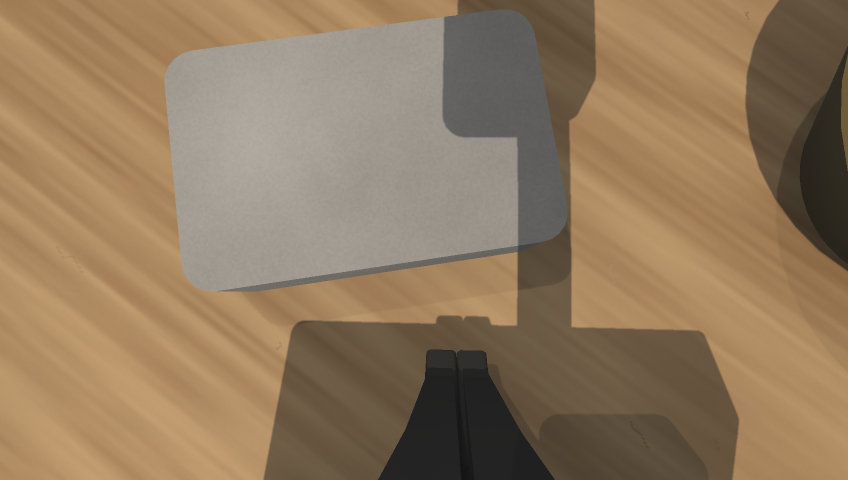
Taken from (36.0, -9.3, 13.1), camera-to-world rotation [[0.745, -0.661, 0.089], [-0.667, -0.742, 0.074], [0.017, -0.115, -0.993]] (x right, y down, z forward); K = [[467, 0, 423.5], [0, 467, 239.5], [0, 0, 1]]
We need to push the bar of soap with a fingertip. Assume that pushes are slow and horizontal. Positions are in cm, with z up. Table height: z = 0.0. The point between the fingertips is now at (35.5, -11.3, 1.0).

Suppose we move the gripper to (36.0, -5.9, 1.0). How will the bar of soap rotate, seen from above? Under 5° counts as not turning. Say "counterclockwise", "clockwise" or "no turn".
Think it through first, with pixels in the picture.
The push goes from (454, 365) to (331, 197).
In the picture, it goes mostly up.
The center of mass is at (369, 160).
The push's line passes left of the center of mass.
Pushing up, left of the center of mass, turns it clockwise.
Answer: clockwise

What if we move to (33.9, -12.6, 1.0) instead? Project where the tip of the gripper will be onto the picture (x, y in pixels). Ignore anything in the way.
(439, 448)

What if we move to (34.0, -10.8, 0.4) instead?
(398, 385)

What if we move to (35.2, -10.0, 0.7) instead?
(411, 334)
